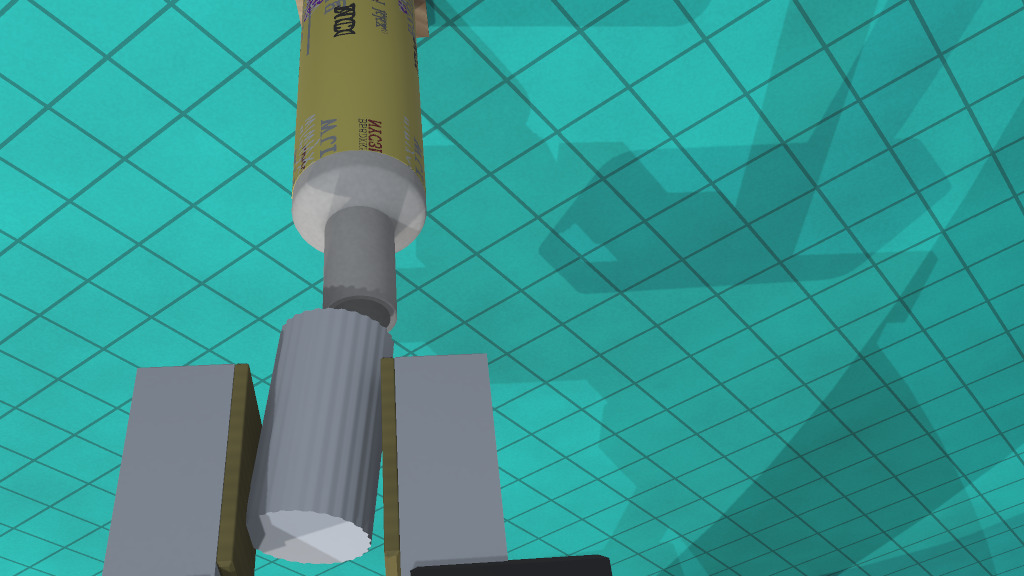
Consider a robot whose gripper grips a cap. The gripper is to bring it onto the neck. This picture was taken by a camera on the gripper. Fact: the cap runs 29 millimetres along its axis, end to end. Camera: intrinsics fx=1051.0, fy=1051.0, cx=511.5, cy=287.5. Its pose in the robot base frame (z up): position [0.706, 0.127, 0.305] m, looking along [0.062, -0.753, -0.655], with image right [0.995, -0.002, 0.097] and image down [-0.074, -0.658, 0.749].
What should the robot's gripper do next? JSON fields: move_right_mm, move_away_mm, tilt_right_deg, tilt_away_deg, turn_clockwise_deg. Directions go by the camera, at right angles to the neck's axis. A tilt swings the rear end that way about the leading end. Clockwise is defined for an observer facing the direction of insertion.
{"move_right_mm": 3.1, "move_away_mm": 0.9, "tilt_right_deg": 7, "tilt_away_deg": -5, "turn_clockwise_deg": 0}

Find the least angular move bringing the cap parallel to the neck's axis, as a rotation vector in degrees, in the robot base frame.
[-4, 7, 0]

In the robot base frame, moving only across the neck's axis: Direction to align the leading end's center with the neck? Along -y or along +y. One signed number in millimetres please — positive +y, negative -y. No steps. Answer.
-1.2

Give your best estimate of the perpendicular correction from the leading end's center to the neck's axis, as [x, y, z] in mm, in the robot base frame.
[2.9, -1.2, 0.0]

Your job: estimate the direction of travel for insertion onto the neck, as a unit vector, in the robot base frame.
[0.00, 0.00, -1.00]
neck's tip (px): [360, 318]
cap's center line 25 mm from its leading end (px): [311, 510]
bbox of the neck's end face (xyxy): [322, 294, 397, 341]
